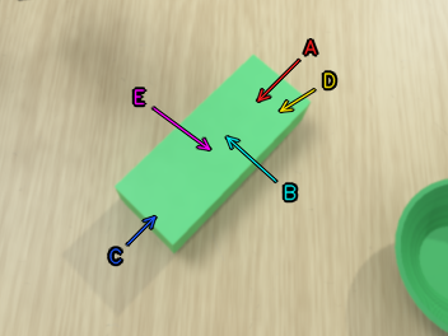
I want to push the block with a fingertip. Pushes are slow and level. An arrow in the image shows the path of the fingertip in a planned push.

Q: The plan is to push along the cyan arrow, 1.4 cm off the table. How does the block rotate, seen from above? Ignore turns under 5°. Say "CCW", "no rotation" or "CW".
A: CCW
